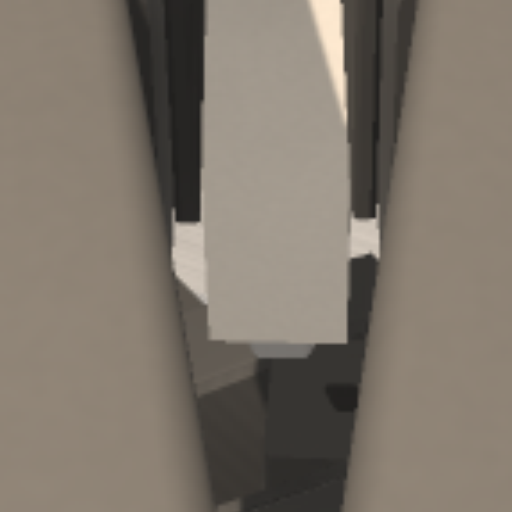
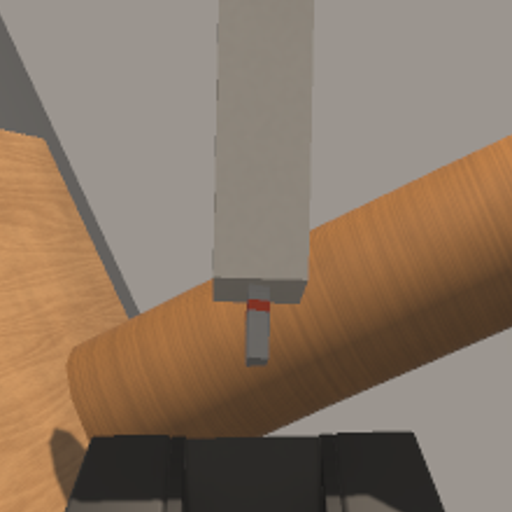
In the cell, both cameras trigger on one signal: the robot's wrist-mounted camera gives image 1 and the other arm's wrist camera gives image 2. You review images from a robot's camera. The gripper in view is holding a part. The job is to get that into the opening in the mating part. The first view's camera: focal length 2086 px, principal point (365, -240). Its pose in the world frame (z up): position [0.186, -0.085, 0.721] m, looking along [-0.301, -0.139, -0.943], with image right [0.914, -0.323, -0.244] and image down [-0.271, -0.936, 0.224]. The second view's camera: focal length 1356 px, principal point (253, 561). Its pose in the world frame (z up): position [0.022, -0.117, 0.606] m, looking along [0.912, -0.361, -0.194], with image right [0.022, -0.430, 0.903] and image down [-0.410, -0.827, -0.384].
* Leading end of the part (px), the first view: (281, 348)
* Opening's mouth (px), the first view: (365, 398)
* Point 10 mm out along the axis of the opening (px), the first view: (366, 308)
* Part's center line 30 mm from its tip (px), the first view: (276, 54)
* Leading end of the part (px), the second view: (256, 362)
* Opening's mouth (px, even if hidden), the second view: (251, 444)
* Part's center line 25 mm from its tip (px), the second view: (263, 40)
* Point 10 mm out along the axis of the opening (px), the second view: (248, 322)
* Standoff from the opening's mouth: 5.9 mm
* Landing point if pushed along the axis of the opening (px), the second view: (258, 438)
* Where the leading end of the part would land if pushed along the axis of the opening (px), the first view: (282, 400)
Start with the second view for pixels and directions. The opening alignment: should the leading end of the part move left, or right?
Left
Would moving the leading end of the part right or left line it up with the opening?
Left
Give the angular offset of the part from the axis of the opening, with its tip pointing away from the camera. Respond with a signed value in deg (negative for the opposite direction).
-0.2
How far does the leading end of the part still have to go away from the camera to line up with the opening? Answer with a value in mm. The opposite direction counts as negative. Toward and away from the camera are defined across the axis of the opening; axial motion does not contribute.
+6.0
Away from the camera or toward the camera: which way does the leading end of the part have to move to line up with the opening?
Away
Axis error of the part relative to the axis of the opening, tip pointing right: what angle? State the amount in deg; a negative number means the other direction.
-2.5
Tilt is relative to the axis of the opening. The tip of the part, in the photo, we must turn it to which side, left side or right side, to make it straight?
right
